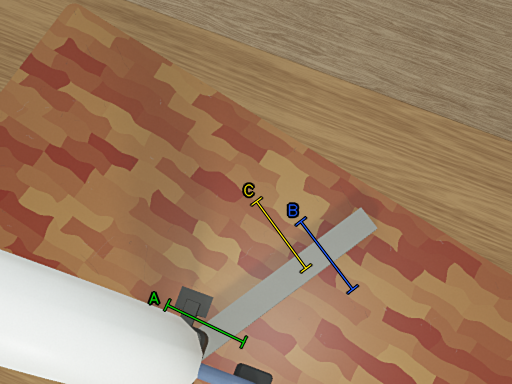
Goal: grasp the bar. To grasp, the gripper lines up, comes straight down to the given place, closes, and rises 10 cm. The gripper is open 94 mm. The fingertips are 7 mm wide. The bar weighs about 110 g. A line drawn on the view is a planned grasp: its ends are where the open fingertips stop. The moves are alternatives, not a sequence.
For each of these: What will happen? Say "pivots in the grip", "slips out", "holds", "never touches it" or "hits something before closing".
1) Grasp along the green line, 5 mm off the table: pivots in the grip
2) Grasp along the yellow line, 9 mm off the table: hits something before closing
